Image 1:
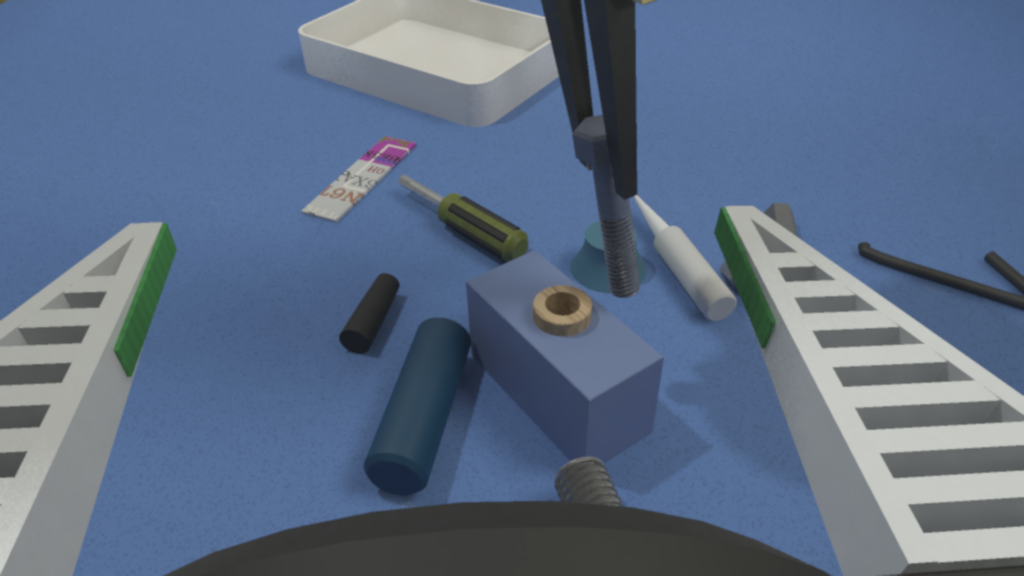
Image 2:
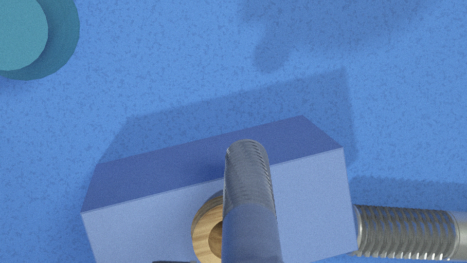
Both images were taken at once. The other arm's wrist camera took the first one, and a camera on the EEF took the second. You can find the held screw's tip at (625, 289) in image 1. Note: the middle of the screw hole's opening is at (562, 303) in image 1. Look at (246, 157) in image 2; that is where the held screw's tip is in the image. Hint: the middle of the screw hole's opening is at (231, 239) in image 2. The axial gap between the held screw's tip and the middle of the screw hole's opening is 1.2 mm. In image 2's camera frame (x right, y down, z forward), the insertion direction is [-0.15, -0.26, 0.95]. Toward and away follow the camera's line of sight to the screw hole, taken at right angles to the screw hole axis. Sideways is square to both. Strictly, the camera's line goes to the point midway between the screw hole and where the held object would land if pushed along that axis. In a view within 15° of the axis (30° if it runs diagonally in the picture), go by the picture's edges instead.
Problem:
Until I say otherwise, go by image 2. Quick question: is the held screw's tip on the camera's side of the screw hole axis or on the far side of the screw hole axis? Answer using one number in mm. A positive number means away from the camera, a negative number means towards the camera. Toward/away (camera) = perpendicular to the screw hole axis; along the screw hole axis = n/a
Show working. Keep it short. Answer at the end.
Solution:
Image 2: leading end at (246, 157), screw hole at (231, 239)
Image 1: leading end at (625, 289), screw hole at (562, 303)
Let g be the gap along the axis, d the offset away from image 2's camera, and s the offset to the right in image 2
s ≈ 12.8 mm
In image 2 it looks -19.5 mm out along the axis: 0.47 g + 0.88 d - 0.08 s = -19.5
In image 1 it looks 6.3 mm out along the axis: 0.74 g - 0.51 d - 0.44 s = 6.3
Solving: g = 1.2 mm, d = -21.6 mm
Answer: -21.6
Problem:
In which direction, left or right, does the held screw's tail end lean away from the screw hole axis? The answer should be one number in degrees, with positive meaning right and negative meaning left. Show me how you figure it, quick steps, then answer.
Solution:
Leading end at (246, 157)
30 mm back along its center line: (249, 215)
If it were straight, that would be at (270, 199)
The difference has a component of 25.6 px left
At about 4.58 px/mm, that's 25.6 / 4.58 = 5.6 mm
Its tail end leans asin(5.6 / 30) = 11° that way, so its leading end points right
Answer: -11
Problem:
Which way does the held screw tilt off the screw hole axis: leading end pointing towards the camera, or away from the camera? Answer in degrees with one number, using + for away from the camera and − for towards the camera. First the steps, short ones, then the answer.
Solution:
Leading end at (246, 157)
30 mm back along its center line: (249, 215)
If it were straight, that would be at (270, 199)
The difference has a component of 6.7 px away from the camera
At about 4.17 px/mm, that's 6.7 / 4.17 = 1.6 mm
Its tail end leans asin(1.6 / 30) = 3° that way, so its leading end points towards the camera
Answer: -3
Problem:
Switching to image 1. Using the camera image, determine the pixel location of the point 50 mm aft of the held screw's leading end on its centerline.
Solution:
(609, 174)
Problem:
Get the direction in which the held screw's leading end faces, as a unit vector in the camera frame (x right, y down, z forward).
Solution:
[0.18, 0.81, 0.56]
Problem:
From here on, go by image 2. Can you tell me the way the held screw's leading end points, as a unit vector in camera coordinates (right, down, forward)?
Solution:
[0.00, -0.37, 0.93]
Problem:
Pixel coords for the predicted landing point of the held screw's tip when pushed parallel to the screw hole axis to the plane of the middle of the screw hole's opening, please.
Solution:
(245, 156)
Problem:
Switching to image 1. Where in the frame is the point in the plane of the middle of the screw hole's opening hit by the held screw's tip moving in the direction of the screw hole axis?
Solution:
(624, 291)
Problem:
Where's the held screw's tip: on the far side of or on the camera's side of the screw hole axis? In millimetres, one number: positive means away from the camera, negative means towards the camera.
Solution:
9.3
